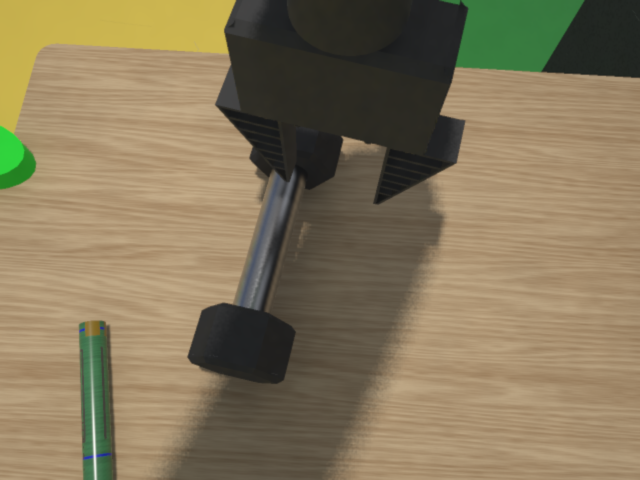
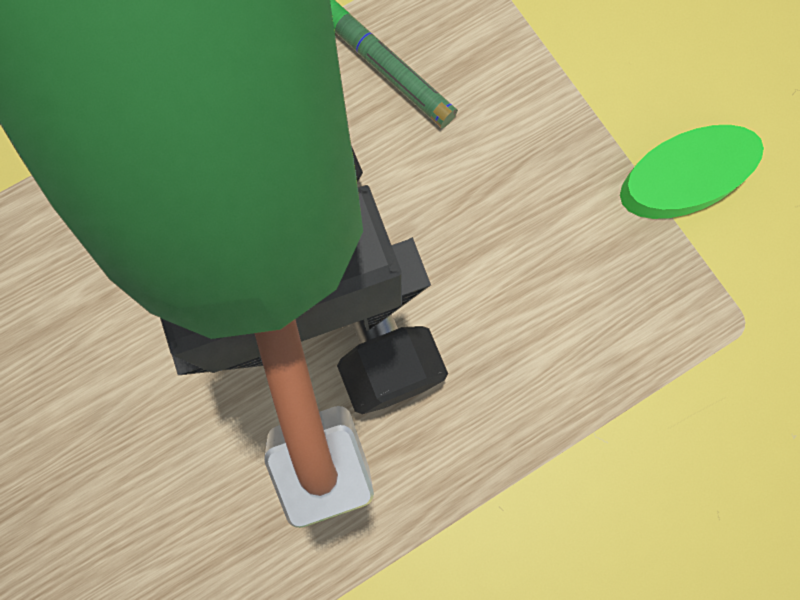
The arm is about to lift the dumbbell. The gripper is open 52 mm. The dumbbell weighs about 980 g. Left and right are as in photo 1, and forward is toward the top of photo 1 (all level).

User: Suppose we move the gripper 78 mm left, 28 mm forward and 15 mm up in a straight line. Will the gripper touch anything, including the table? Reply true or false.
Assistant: false
